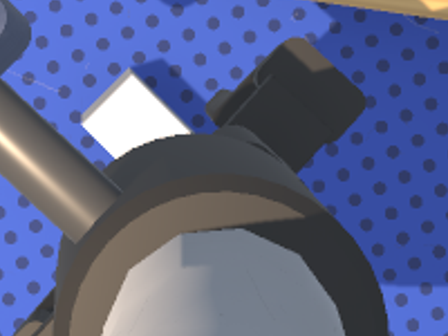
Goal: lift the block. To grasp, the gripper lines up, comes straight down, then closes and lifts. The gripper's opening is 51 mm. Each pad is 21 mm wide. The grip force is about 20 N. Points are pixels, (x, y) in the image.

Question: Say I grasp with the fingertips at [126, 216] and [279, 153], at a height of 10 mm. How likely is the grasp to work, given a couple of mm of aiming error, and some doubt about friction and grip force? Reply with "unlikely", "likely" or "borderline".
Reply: borderline
